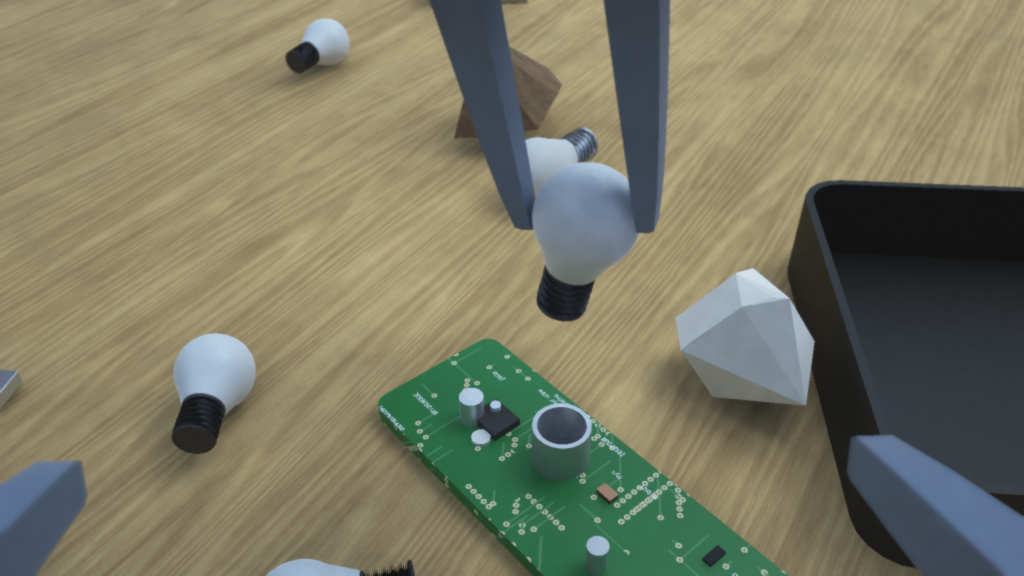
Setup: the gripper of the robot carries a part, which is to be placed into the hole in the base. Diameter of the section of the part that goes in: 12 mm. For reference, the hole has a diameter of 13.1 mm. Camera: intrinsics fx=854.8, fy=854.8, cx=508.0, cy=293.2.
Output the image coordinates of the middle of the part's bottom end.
[560, 304]
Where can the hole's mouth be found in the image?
[561, 425]
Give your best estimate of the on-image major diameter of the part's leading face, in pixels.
50 px
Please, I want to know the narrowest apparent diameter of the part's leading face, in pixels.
34 px
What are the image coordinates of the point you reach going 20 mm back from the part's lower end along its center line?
[580, 238]
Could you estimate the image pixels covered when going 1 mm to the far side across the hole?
2.9
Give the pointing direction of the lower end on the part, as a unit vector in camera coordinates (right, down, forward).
[-0.17, 0.71, 0.68]
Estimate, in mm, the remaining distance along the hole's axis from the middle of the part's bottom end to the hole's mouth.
42.6 mm
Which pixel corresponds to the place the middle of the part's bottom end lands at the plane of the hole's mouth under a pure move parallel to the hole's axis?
[555, 428]
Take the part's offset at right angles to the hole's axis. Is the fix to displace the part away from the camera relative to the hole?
Yes
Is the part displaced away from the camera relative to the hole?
No
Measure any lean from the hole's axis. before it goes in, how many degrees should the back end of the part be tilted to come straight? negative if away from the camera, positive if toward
-3.6°
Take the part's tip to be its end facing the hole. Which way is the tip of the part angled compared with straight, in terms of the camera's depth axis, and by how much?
Away from the camera, 3.6°
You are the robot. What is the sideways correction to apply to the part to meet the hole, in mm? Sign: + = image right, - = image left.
+1.5 mm
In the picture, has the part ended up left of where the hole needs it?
Yes
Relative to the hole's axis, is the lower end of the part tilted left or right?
Left
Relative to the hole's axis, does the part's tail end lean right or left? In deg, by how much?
Right, 10.6°
